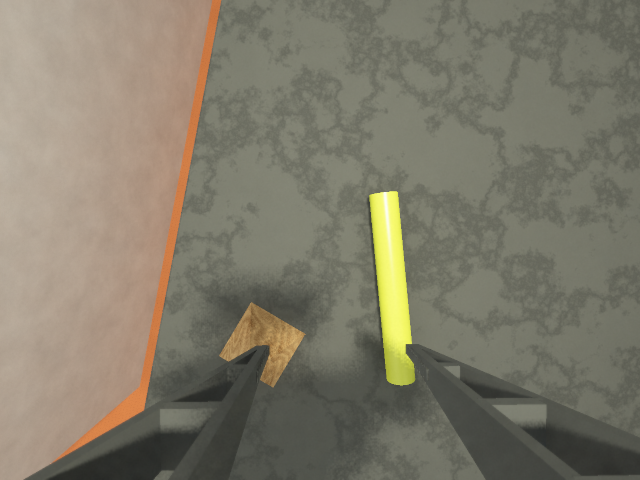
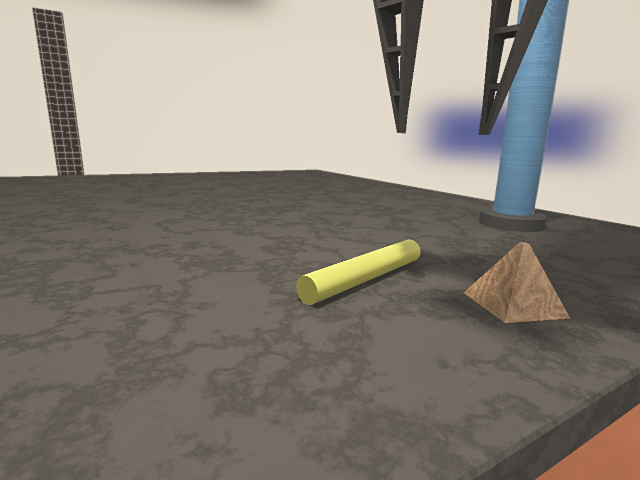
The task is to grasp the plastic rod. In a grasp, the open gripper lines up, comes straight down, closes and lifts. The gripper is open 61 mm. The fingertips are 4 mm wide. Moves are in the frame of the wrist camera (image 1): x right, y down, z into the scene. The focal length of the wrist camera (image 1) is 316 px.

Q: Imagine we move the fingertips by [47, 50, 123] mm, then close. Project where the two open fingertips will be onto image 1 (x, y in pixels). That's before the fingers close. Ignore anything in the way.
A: [349, 359] and [421, 358]

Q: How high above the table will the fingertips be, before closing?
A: 6 mm

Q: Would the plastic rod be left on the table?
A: No

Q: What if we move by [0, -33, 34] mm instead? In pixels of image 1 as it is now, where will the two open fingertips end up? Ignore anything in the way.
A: [279, 269] and [388, 268]

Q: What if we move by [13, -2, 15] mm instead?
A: [300, 335] and [422, 334]

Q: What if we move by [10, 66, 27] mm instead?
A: [296, 456] and [410, 455]

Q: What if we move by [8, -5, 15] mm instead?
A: [290, 329] and [412, 328]
